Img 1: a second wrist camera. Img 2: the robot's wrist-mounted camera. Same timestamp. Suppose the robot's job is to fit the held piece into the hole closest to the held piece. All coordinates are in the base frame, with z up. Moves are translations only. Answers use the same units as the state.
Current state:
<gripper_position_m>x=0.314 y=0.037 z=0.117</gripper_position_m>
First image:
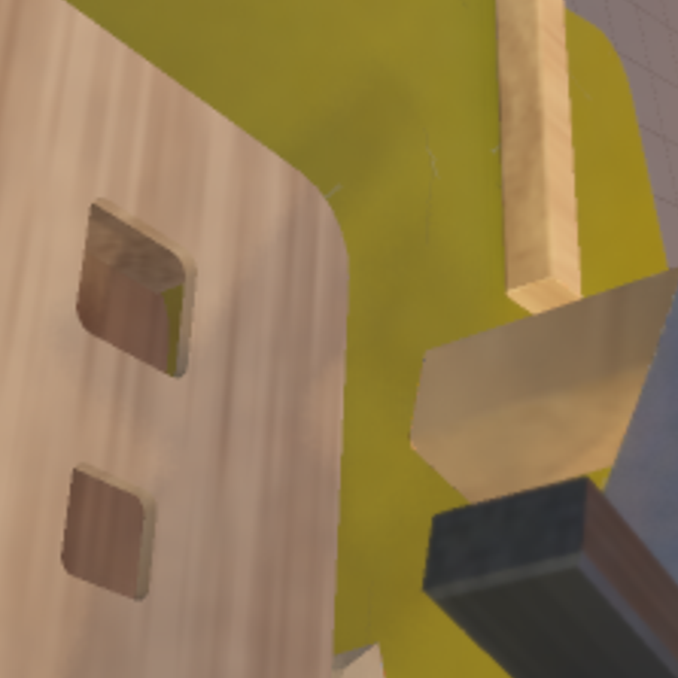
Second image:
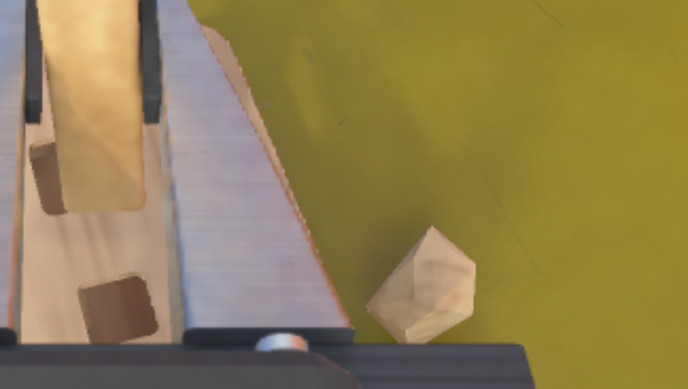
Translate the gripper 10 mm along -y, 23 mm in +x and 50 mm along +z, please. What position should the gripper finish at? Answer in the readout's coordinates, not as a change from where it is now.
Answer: x=0.337 y=0.027 z=0.167

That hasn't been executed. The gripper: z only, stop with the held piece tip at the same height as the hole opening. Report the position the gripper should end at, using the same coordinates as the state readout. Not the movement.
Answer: x=0.314 y=0.037 z=0.072
